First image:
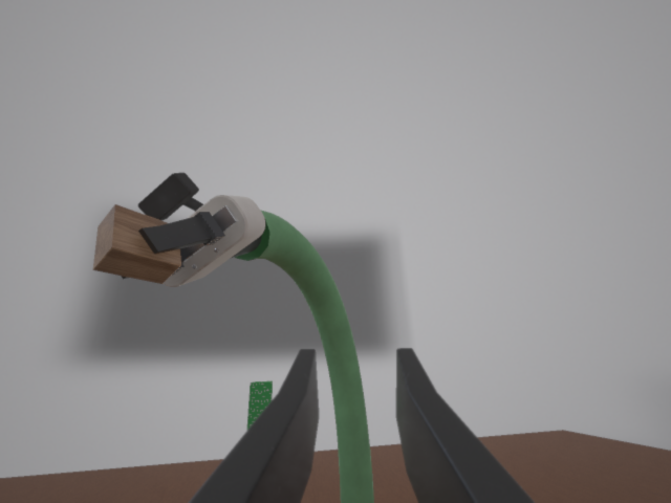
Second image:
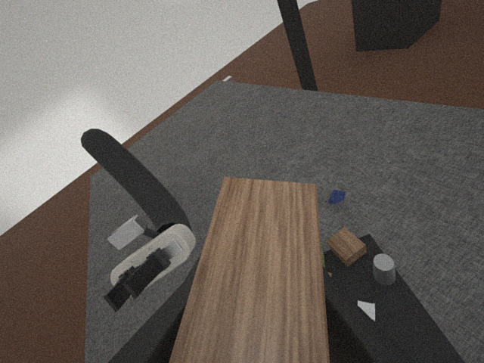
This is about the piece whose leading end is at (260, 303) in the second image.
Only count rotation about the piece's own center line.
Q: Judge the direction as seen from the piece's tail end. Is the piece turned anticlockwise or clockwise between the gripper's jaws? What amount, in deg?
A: clockwise, 8°
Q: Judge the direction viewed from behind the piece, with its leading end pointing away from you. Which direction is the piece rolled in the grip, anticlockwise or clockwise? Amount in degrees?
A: clockwise, 8°
